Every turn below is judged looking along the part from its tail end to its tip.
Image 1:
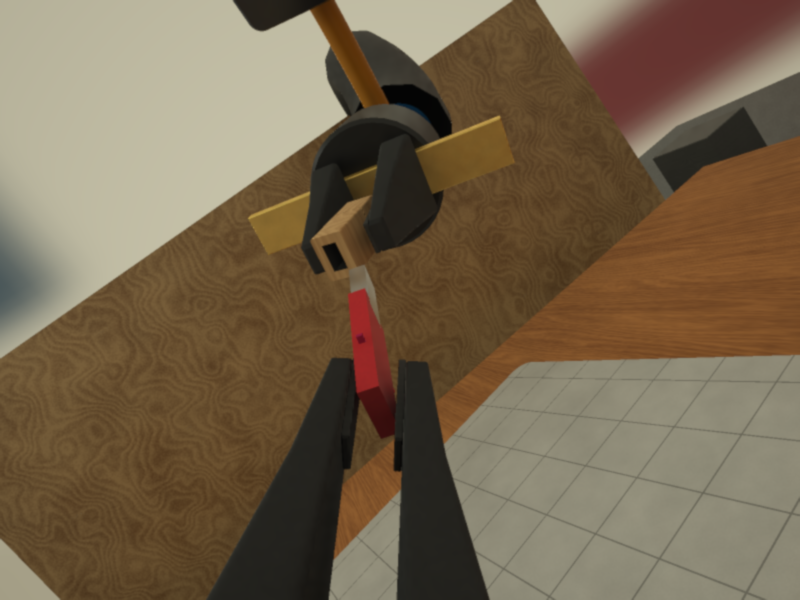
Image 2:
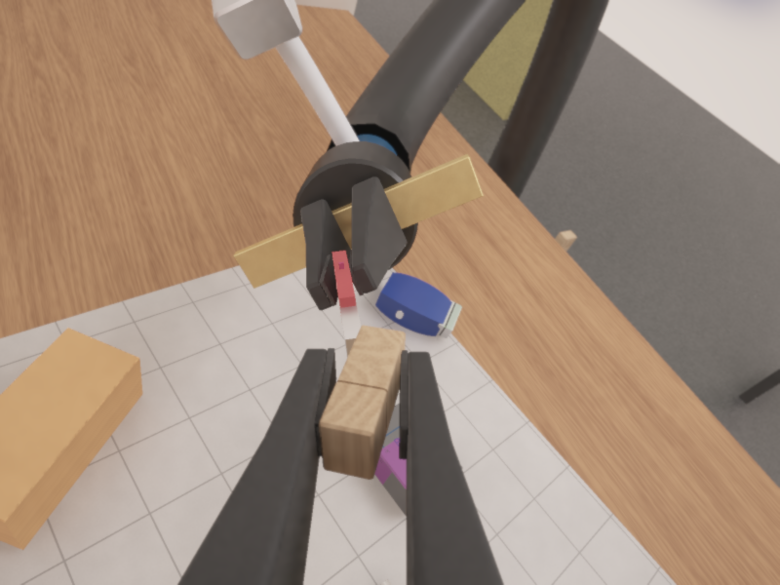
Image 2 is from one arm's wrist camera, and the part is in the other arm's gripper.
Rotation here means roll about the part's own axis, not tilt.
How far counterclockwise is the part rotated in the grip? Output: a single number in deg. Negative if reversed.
19

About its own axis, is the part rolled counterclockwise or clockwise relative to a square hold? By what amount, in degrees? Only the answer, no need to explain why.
counterclockwise, 19°
